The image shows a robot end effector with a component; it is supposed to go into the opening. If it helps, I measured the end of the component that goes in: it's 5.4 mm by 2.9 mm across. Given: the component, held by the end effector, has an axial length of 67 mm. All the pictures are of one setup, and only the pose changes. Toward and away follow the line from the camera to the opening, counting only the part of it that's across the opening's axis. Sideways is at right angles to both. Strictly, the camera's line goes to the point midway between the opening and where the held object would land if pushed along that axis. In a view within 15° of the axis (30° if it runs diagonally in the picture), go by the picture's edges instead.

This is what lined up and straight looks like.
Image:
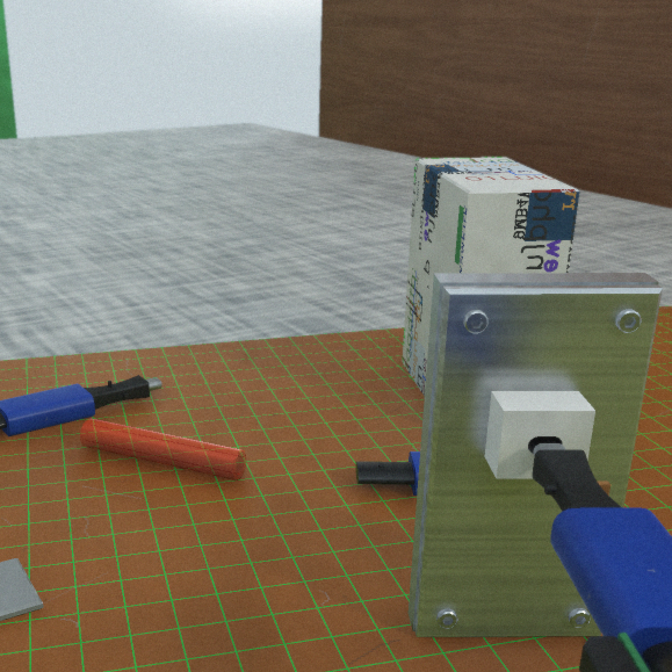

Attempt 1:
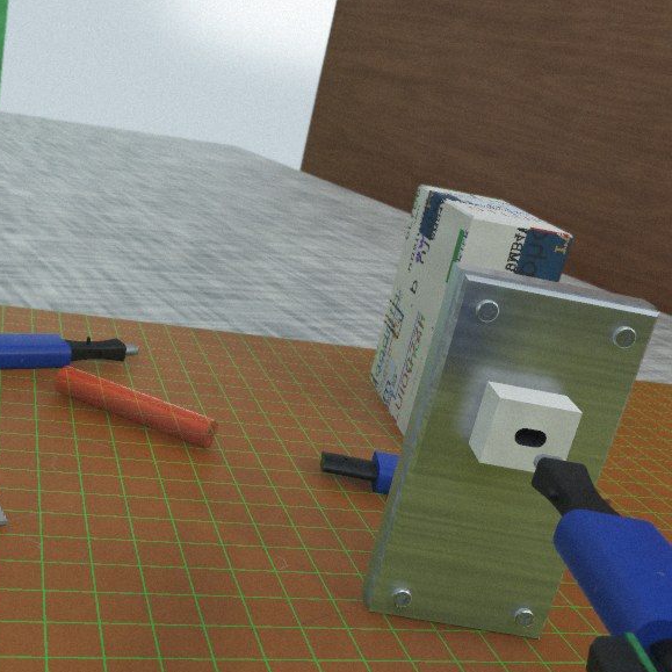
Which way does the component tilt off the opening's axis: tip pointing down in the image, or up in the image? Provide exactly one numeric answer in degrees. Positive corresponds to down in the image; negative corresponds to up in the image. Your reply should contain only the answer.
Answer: 0
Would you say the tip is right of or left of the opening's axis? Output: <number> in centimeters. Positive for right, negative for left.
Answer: 0.00
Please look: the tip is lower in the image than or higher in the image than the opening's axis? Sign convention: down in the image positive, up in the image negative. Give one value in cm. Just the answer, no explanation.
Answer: 0.00

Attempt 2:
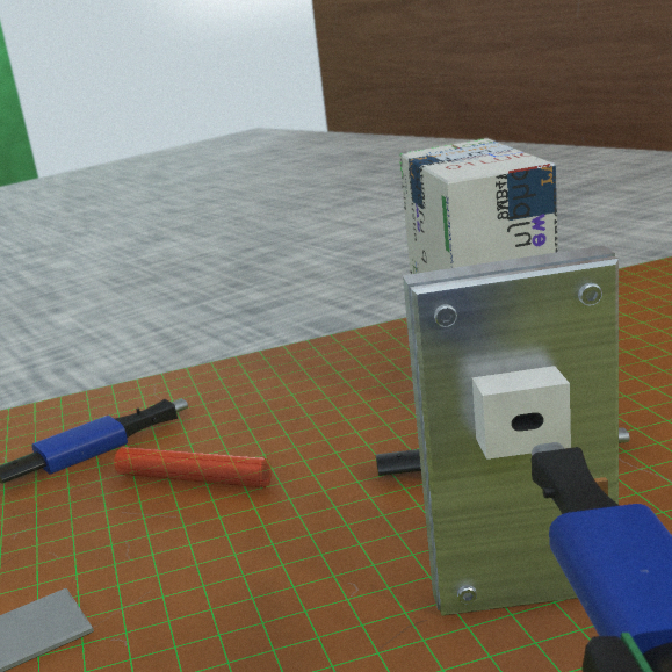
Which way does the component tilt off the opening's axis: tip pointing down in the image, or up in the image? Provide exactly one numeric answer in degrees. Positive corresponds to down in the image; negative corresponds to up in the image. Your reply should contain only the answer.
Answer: 0
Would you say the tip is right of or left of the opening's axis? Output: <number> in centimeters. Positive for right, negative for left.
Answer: 0.00
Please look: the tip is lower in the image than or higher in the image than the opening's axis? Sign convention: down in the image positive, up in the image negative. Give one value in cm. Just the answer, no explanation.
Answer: -0.02

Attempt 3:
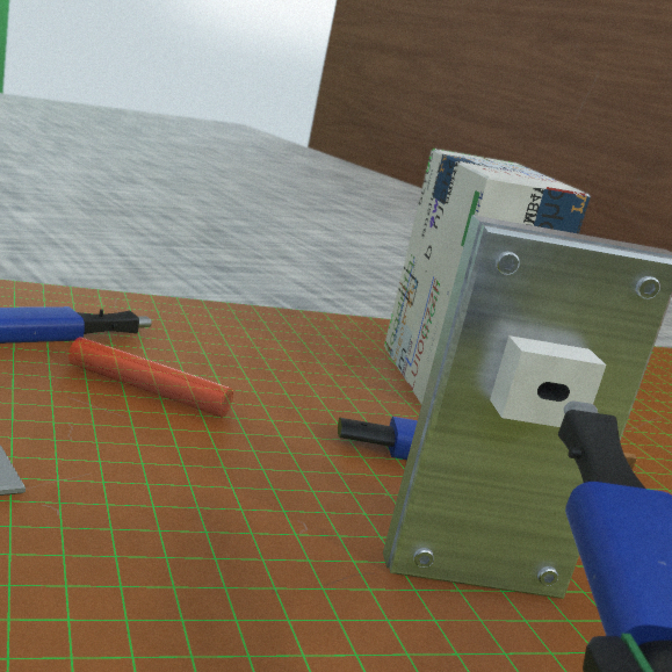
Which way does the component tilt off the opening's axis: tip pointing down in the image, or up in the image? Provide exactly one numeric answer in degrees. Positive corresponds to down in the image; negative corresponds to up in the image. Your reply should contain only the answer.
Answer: -10
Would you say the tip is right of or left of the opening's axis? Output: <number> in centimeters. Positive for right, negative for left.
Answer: +0.04
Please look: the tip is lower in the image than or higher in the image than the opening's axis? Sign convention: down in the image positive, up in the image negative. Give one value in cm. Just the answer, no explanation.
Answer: -0.17

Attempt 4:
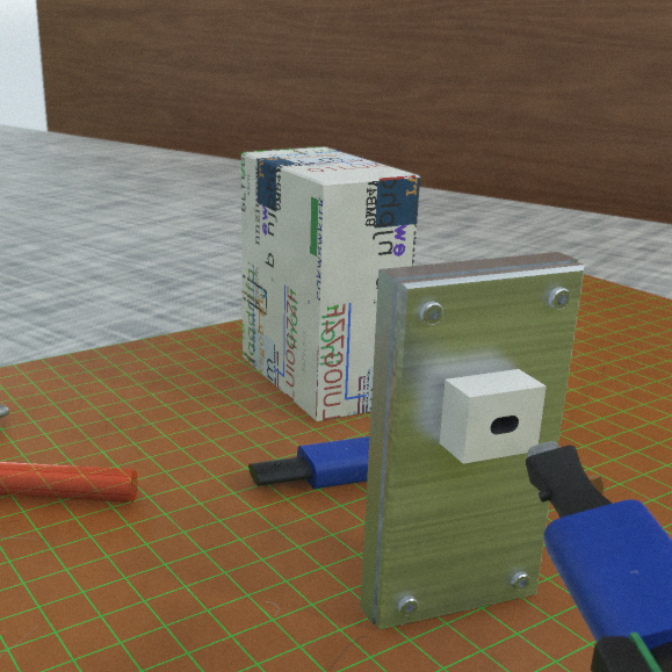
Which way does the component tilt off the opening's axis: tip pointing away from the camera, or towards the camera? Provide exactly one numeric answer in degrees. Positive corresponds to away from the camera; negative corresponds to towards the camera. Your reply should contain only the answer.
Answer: +15
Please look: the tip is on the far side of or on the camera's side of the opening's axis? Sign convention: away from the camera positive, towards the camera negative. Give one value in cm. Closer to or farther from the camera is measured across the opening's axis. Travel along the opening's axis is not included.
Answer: +0.12

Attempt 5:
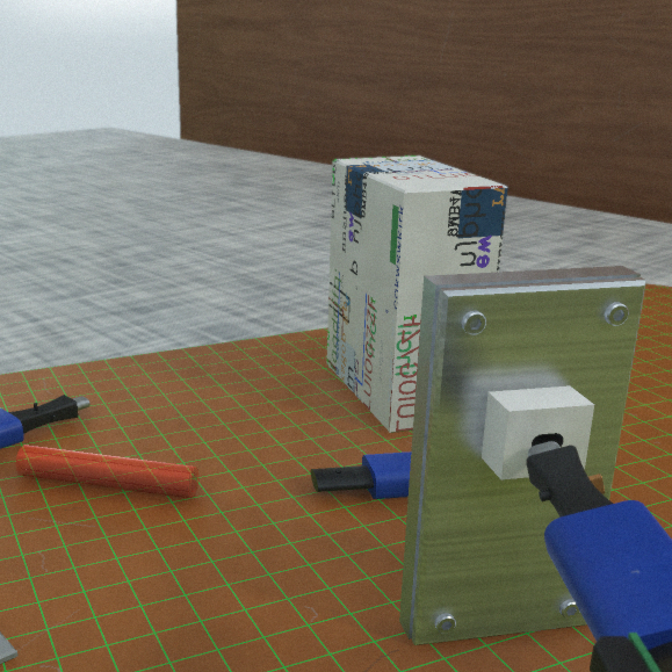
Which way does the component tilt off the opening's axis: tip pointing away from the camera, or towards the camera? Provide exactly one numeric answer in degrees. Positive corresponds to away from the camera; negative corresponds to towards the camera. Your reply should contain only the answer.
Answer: +7
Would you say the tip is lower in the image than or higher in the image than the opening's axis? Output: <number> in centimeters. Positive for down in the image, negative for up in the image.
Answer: +0.14
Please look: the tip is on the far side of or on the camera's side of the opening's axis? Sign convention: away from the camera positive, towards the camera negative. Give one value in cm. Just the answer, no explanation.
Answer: -0.08

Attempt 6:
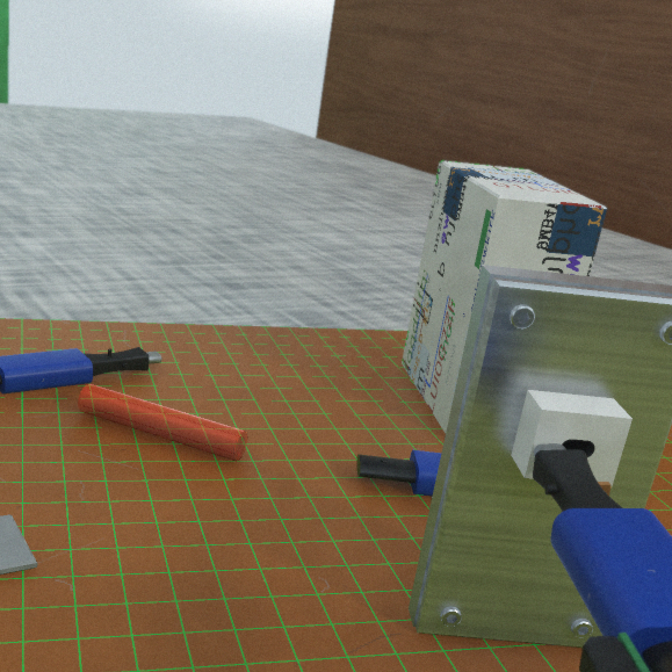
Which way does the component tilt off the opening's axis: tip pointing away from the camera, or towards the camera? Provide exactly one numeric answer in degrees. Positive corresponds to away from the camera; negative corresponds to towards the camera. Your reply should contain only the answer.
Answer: 0
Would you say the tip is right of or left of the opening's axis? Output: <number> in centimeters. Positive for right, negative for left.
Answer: -0.41
